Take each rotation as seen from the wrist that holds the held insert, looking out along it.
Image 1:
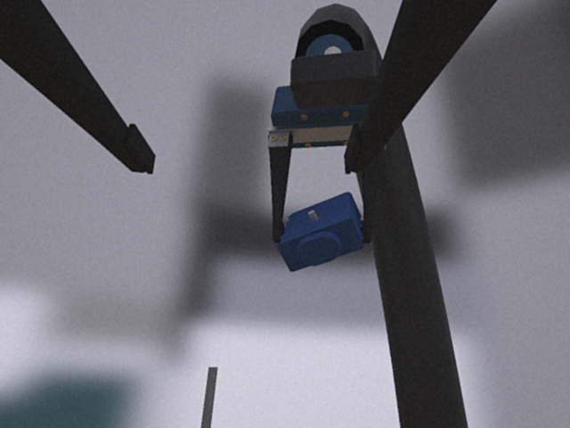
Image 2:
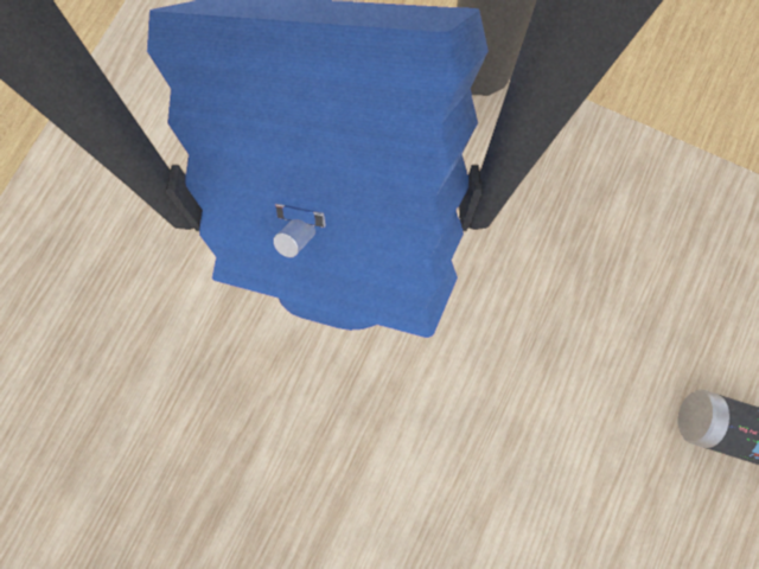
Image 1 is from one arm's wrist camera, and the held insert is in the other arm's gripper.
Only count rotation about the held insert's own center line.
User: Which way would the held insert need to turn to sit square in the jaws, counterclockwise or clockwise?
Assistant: counterclockwise
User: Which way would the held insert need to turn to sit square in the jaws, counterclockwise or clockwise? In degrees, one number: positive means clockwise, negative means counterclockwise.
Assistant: -21.3
